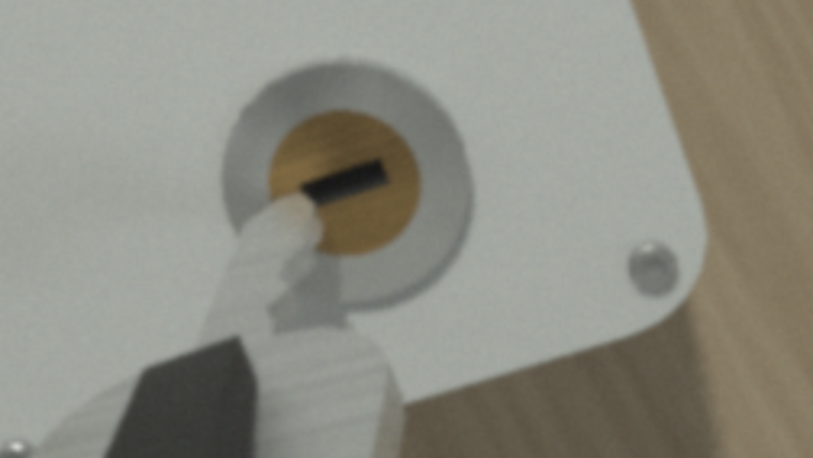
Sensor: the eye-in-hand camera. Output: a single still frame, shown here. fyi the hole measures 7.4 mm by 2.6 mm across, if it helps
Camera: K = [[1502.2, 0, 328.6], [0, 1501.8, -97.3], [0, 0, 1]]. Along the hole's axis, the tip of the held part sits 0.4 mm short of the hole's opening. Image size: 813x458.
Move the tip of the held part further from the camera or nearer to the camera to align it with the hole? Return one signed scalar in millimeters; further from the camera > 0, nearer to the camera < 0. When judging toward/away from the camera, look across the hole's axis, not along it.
-3.0
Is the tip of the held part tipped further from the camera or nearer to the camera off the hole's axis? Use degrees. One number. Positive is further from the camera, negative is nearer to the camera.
-9.5
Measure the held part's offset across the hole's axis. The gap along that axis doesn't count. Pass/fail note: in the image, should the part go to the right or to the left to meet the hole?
To the right
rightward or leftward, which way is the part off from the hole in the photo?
leftward
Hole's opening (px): [344, 183]
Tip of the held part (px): [293, 206]
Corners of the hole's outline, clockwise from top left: [297, 183], [380, 156], [390, 184], [308, 210]
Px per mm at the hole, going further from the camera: 11.3
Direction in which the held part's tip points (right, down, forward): [0.16, -0.31, 0.94]
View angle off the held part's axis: 31.1°
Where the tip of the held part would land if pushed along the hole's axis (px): [294, 204]
